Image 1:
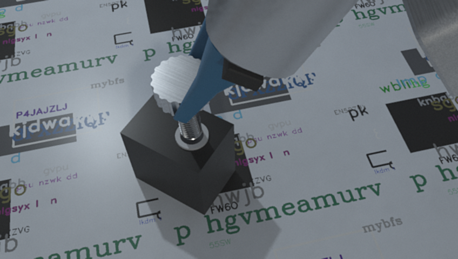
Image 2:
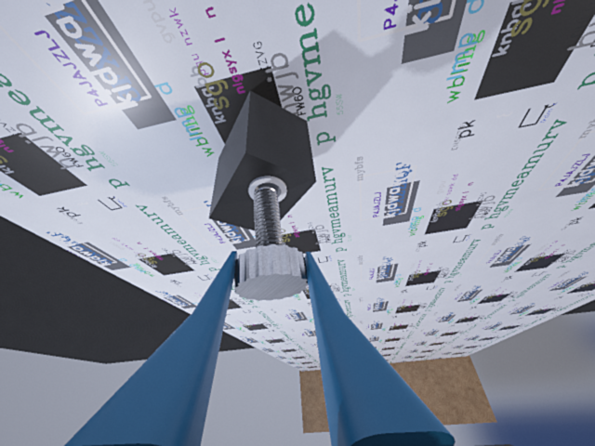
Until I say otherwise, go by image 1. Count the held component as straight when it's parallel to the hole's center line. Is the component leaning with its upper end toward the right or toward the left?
Its upper end is leaning toward the left.
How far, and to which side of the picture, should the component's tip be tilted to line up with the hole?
2° to the left
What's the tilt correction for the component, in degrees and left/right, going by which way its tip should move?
2° left
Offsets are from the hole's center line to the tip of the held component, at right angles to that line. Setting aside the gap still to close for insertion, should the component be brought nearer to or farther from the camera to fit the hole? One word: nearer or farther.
nearer
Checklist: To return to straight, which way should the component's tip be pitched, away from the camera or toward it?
The tip should be pitched 3° toward the camera.
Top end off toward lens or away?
toward
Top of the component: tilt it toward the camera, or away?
Away
